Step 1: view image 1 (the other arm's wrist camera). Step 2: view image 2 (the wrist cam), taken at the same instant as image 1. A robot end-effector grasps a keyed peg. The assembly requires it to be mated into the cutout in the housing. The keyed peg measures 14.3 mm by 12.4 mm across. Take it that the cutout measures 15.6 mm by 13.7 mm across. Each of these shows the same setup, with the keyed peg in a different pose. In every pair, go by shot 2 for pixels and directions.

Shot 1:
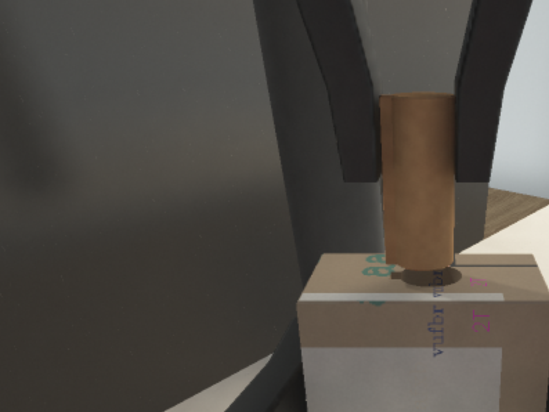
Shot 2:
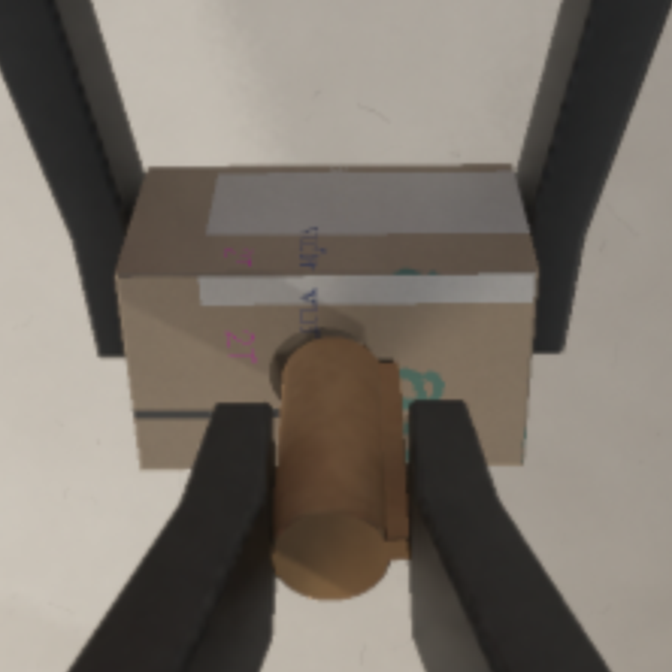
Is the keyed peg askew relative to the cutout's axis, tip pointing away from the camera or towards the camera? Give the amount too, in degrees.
0 degrees

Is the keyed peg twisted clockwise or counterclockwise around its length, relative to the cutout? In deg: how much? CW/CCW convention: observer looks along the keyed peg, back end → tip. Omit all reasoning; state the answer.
counterclockwise, 7 degrees

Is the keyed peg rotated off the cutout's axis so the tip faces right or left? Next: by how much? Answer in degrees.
0 degrees

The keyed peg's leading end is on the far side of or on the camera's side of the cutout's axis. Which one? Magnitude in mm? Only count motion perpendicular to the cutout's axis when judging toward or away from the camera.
camera's side, 2 mm
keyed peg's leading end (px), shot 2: x=333, y=379

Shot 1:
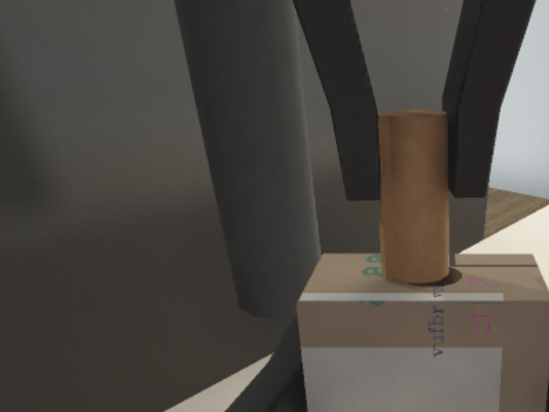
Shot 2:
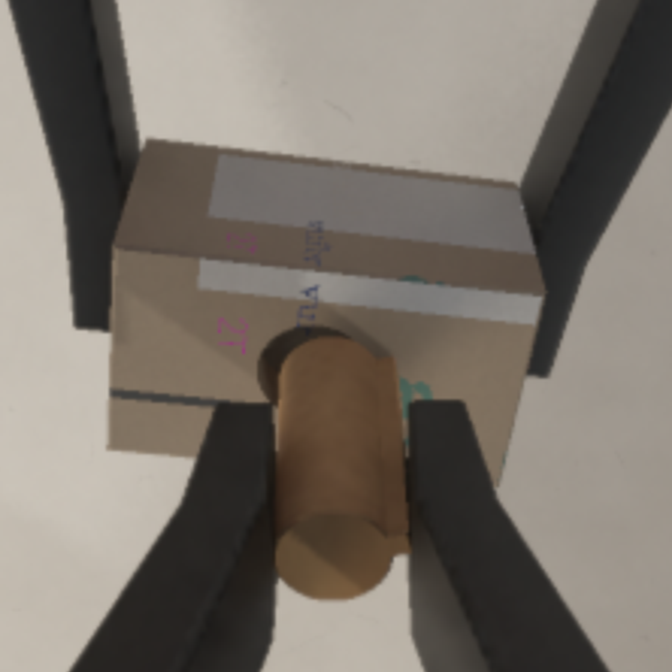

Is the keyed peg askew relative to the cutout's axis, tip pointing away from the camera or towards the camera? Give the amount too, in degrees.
0 degrees

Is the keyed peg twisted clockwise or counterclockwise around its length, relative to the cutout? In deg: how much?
counterclockwise, 20 degrees

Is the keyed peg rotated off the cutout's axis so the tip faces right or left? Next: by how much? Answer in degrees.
left, 1 degree

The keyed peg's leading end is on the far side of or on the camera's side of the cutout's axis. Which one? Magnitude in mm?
far side, 1 mm
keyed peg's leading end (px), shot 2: x=330, y=378

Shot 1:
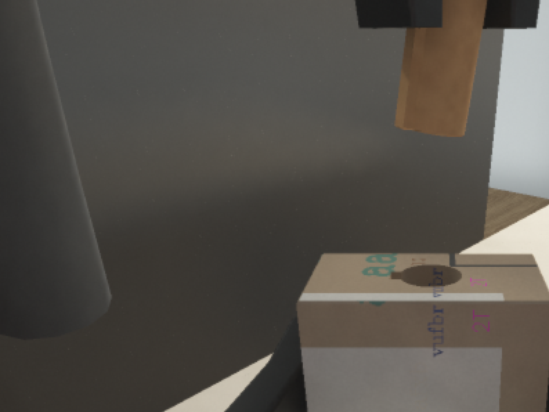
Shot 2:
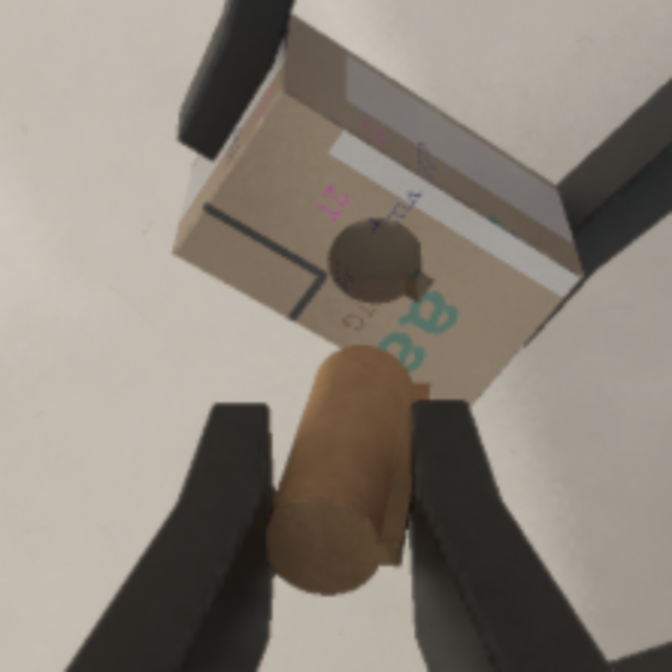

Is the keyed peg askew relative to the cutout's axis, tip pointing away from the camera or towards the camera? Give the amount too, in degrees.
away, 4 degrees

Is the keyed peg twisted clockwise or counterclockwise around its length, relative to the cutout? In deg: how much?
counterclockwise, 33 degrees

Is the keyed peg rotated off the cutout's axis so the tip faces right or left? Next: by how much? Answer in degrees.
right, 8 degrees

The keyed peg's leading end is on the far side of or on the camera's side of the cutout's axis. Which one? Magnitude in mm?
far side, 2 mm
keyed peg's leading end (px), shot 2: x=364, y=388

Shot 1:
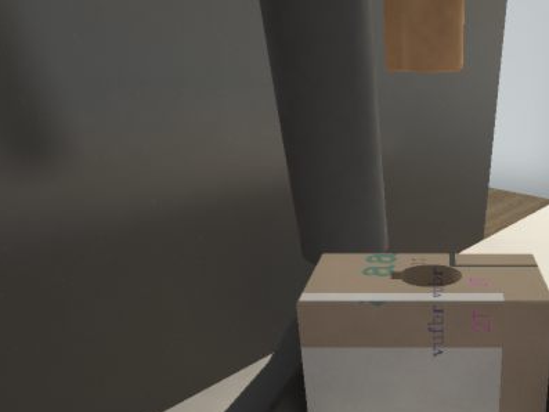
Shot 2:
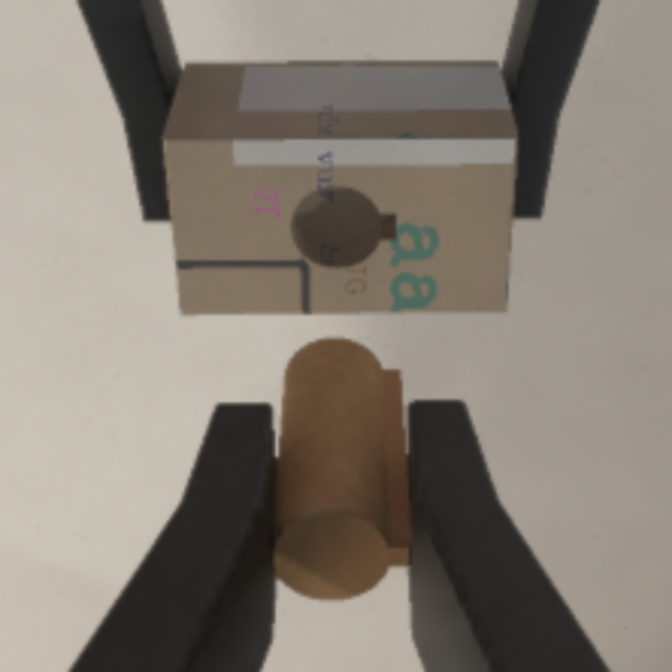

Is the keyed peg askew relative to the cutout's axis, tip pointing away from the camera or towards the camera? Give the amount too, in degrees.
0 degrees

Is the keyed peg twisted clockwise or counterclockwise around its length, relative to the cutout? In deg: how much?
0 degrees

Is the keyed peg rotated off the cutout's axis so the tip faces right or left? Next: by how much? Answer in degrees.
0 degrees

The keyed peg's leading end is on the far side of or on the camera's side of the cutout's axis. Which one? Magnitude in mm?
0 mm
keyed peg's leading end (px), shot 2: x=334, y=379

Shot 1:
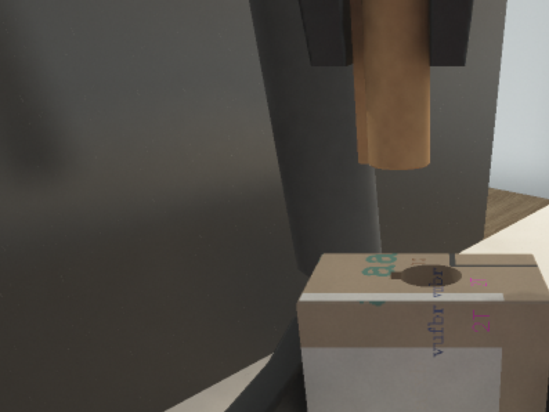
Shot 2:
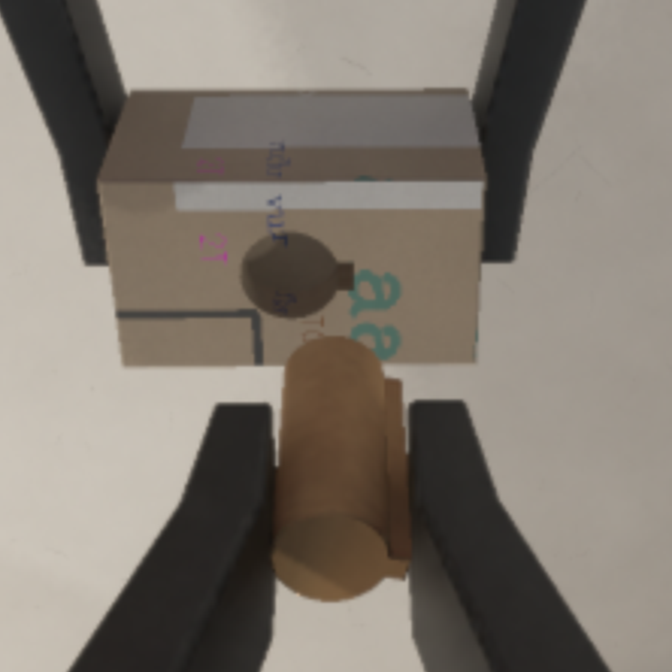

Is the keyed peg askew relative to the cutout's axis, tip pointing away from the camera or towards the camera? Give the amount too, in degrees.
0 degrees

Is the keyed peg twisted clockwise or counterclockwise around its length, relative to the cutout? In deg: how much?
clockwise, 13 degrees

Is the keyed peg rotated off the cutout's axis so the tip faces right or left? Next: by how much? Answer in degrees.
0 degrees

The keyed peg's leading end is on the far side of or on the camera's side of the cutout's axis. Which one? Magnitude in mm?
0 mm
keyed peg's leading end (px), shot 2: x=333, y=377
